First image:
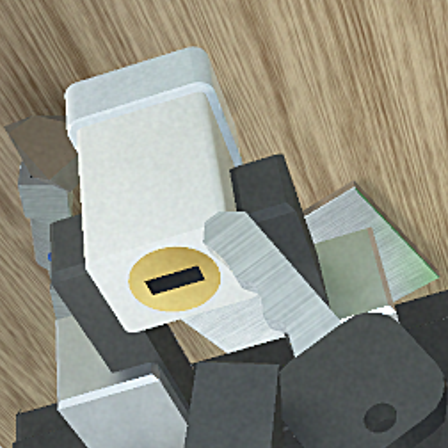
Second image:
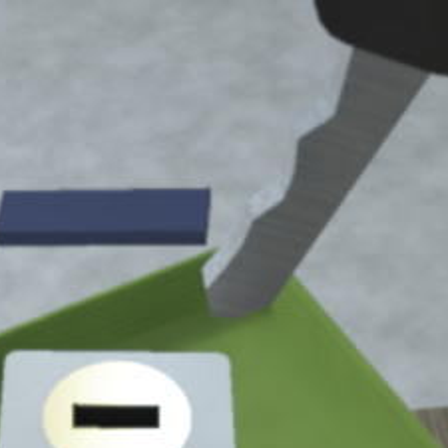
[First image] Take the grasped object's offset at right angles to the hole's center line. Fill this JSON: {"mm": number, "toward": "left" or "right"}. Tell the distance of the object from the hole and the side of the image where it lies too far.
{"mm": 7, "toward": "right"}
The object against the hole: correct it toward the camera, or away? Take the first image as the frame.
away
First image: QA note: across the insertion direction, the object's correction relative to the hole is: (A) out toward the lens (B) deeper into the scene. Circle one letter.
B
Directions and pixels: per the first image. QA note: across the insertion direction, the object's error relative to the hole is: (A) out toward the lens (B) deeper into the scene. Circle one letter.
A
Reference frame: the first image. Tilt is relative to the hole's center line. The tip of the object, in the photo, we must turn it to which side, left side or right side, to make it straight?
right
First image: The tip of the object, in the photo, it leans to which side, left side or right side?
left
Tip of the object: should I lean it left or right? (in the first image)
Right.
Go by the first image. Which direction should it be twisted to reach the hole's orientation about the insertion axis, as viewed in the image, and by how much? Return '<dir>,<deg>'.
clockwise,6.2
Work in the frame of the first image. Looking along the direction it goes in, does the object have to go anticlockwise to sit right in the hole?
No
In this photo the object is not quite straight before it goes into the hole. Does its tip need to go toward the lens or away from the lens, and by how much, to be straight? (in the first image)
Toward the lens, 5.5°
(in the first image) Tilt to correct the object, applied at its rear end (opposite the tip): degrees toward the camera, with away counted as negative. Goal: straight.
-5.5°
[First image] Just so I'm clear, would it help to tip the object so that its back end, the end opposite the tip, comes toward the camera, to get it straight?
No
